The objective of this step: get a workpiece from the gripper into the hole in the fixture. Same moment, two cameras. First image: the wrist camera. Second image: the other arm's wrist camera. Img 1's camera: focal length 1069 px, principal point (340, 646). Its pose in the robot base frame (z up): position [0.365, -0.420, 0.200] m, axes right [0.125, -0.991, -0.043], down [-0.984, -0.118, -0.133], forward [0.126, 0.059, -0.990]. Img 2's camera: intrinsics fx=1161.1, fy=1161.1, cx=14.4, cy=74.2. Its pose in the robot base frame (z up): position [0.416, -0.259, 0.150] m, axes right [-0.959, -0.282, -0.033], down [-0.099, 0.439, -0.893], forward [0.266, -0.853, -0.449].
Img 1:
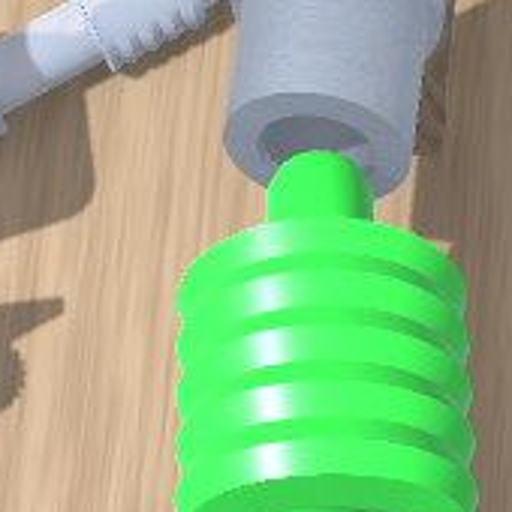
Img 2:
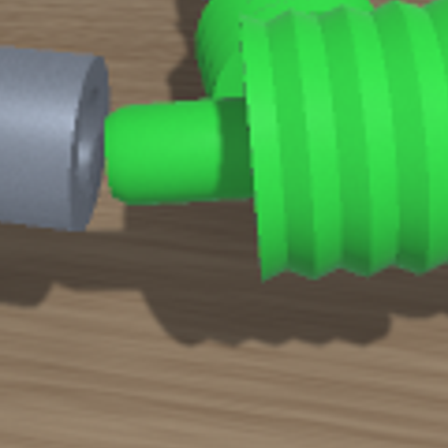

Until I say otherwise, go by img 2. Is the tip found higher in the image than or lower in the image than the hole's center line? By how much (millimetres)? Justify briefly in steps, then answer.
Tip at (110, 157), hole at (90, 143)
Gap along the axis ≈ 2.7 mm
Pushed straight in, it lands at (91, 154)
Its miss has a component of 10.8 px down in the image
Scale that way ≈ 6.94 px/mm
Offset = 10.8 / 6.94 = 1.6 mm
Answer: lower, 1.6 mm
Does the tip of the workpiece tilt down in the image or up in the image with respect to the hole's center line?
down
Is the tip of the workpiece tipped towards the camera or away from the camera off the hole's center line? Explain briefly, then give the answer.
If it were straight, the workpiece would be seen about 80° from end-on
It's seen about 84° from end-on
Its rear end leans 84 - 80 = 4° away from the camera, so its tip points towards the camera
Answer: towards
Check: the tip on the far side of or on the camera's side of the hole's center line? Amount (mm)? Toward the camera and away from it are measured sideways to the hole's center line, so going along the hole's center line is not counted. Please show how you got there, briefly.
Img 2: tip at (110, 157), hole at (90, 143)
Img 1: tip at (319, 181), hole at (317, 153)
Let g be the gap along the axis, d the offset away from img 2's camera, and s the offset downward in img 2
s ≈ 1.6 mm
In img 2 it looks 3.0 mm out along the axis: 0.98 g + 0.2 d = 3.0
In img 1 it looks 0.8 mm across the axis (right is positive): 0.92 d - 0.39 s = 0.8
Solving: g = 2.7 mm, d = 1.5 mm
Answer: far side, 1.5 mm
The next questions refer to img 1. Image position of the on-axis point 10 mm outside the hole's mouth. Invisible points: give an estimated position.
(307, 222)
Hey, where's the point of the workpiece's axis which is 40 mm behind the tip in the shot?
(325, 448)
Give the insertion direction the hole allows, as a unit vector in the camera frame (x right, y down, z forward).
[0.12, -0.98, 0.13]
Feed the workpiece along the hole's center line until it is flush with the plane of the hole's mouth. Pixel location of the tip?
(321, 163)
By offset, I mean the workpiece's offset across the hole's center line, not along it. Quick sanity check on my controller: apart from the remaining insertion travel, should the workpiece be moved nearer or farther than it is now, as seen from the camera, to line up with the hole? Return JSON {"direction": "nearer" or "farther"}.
{"direction": "nearer"}
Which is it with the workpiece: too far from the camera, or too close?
Too far from the camera, 2.0 mm.
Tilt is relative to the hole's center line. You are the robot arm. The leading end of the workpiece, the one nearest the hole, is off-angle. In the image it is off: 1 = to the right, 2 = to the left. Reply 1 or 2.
2
